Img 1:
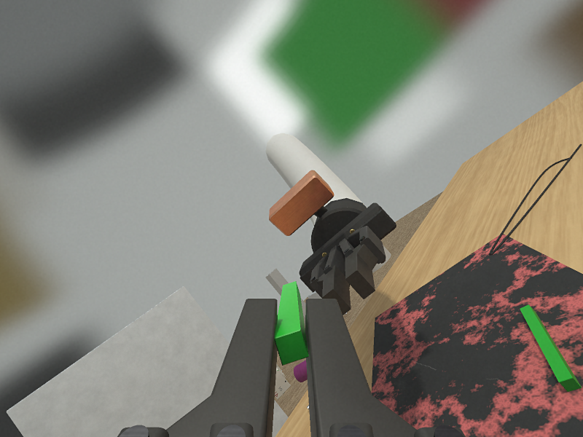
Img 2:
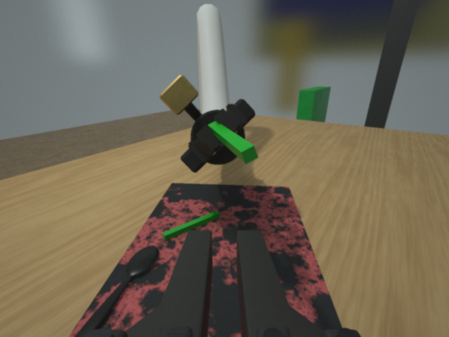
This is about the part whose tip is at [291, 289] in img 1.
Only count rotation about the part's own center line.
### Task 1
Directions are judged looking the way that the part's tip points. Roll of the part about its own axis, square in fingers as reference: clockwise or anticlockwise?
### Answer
Anticlockwise

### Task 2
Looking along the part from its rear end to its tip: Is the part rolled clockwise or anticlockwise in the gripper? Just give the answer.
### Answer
Anticlockwise

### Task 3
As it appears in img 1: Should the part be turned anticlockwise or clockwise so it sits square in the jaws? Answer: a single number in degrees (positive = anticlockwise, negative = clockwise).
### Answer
-18
